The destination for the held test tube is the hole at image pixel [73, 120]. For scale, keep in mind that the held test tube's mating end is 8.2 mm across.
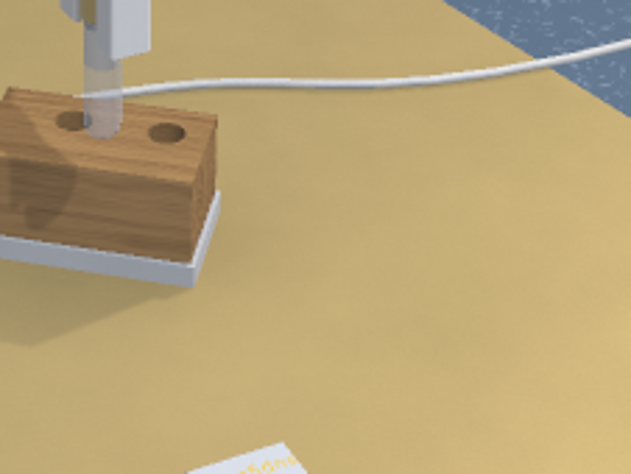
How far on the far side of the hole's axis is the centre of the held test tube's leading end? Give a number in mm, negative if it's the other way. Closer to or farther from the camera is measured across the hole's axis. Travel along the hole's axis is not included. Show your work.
Tip at [102, 136], hole at [73, 120]
Gap along the axis ≈ 17.8 mm
Pushed straight in, it lands at [102, 203]
Its miss has a component of 83.1 px toward the camera
Scale that way ≈ 2.37 px/mm
Offset = 83.1 / 2.37 = 35.1 mm
Answer: -35.1
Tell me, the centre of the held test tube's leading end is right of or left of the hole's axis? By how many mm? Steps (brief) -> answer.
Tip at [102, 136], hole at [73, 120]
Gap along the axis ≈ 17.8 mm
Pushed straight in, it lands at [102, 203]
Its miss has a component of 28.7 px right
Scale that way ≈ 4.29 px/mm
Offset = 28.7 / 4.29 = 6.7 mm
Answer: 6.7 mm right
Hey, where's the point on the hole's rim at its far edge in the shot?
[73, 110]
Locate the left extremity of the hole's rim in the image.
[54, 120]
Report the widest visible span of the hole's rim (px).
38
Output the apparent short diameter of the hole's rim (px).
20
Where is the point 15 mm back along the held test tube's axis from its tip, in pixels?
[102, 78]
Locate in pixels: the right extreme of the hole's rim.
[92, 120]
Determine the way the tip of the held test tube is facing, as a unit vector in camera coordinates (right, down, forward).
[0.01, 0.91, 0.42]
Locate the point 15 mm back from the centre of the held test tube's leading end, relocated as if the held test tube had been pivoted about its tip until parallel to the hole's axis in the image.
[102, 78]
